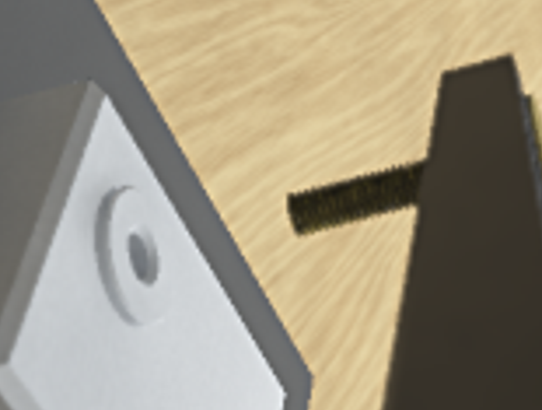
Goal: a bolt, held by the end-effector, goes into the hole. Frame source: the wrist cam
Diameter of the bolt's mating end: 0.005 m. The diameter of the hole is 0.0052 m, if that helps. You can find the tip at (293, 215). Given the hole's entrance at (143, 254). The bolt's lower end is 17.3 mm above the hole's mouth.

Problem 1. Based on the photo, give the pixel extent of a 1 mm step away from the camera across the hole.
4.2

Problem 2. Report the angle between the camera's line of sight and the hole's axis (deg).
64

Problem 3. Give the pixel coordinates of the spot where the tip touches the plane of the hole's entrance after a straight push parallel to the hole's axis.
(146, 247)

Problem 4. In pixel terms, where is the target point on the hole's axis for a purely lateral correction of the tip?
(291, 222)

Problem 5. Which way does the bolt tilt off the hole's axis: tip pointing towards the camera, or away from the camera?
Towards

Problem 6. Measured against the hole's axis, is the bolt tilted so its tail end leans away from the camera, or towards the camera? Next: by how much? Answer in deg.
7 degrees away

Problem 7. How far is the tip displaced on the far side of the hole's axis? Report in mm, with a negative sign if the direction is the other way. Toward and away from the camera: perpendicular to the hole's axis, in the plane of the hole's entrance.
+0.9

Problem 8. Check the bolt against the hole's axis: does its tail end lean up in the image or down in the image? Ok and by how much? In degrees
3 degrees up
